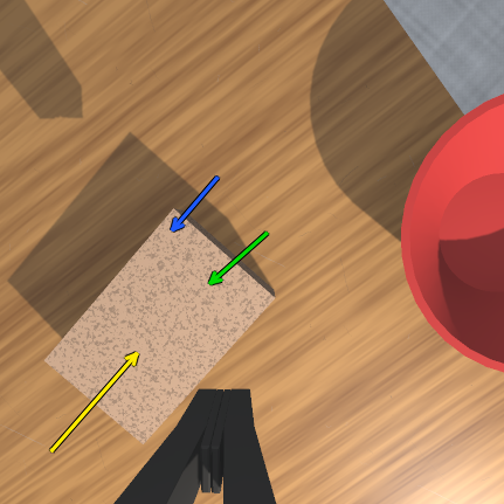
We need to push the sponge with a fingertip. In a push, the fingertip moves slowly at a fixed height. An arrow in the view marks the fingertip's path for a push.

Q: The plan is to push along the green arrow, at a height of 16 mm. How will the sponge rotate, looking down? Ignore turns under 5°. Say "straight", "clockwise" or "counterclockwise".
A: straight
